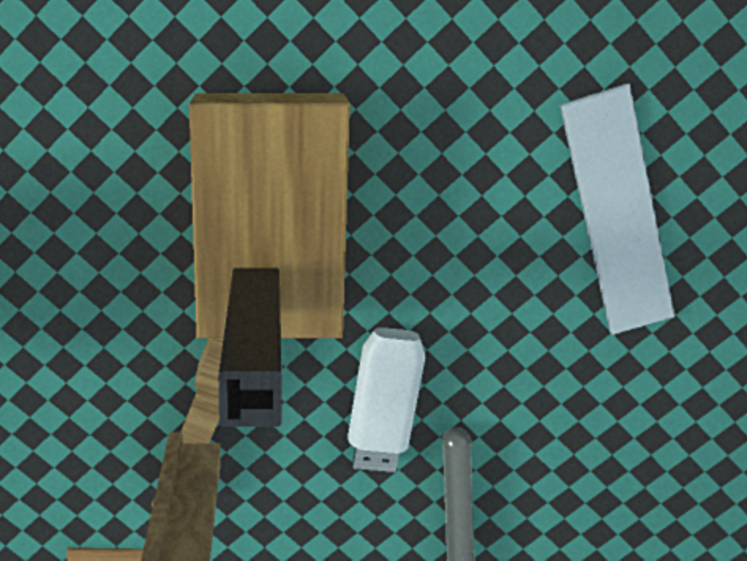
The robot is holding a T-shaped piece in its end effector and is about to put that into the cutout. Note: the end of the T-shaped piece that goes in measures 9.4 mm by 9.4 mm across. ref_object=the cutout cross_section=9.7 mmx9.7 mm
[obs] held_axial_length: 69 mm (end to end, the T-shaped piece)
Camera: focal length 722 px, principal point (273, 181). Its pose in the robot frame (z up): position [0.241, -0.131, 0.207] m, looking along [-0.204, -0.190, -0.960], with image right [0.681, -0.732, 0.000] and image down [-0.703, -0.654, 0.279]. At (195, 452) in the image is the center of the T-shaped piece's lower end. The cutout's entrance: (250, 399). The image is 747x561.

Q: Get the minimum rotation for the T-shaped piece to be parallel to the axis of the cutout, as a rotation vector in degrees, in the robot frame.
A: [0, 0, 0]
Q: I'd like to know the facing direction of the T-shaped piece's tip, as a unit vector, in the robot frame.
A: [0.01, 0.00, -1.00]
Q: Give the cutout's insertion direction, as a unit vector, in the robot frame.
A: [0.00, 0.00, -1.00]
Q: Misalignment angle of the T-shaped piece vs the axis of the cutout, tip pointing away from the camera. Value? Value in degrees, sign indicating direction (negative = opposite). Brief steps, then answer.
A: If it were straight, the T-shaped piece would be seen about 37° from end-on
It's seen about 38° from end-on
Its back end leans 38 - 37 = 1° further from the camera, so its tip points nearer to the camera
=> -1
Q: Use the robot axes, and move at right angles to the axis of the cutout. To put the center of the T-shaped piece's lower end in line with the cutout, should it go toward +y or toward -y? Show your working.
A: Move to the right ≈ 9.7 mm, along [0.60, -0.80, 0.00]
Move further from the camera ≈ -1.4 mm, along [-0.80, -0.60, 0.00]
y: 9.7 × -0.8 + -1.4 × -0.6 = -6.9 mm
=> -y
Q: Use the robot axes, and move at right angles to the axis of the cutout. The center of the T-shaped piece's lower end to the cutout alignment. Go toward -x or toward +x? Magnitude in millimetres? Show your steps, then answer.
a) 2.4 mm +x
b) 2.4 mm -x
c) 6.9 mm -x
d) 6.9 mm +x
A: Move to the right ≈ 9.7 mm, along [0.60, -0.80, 0.00]
Move further from the camera ≈ -1.4 mm, along [-0.80, -0.60, 0.00]
x: 9.7 × 0.6 + -1.4 × -0.8 = 6.9 mm
=> d
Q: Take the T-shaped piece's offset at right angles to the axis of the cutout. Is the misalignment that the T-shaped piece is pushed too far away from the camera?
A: Yes
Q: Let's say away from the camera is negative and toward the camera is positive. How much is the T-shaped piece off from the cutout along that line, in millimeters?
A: -1.4 mm
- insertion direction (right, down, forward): [0.00, -0.28, 0.96]
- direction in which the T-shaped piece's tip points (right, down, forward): [0.00, -0.29, 0.96]
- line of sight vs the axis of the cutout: 33 degrees
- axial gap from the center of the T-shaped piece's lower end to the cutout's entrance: 17.1 mm
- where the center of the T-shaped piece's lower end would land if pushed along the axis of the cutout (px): (203, 400)
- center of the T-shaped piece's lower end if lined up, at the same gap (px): (247, 451)
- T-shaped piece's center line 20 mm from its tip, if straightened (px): (182, 532)
